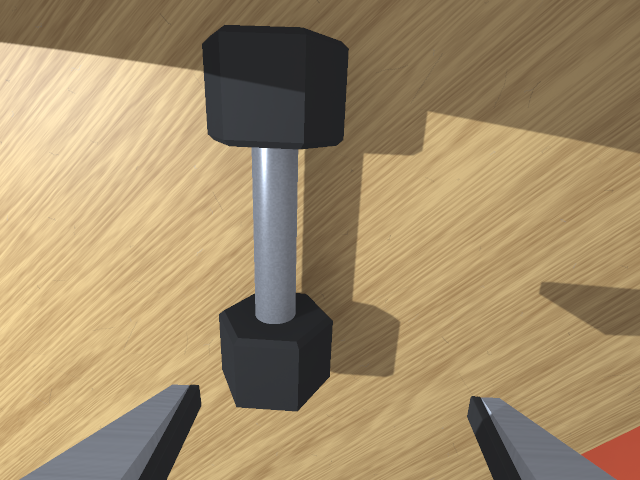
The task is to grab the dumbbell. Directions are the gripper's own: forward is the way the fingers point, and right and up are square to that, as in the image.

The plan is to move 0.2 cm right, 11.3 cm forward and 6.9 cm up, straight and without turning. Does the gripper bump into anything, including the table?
Yes.

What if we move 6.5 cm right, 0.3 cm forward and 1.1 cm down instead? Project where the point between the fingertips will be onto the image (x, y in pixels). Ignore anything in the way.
(577, 434)

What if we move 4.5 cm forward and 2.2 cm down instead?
(333, 357)

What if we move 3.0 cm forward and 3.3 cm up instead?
(336, 238)
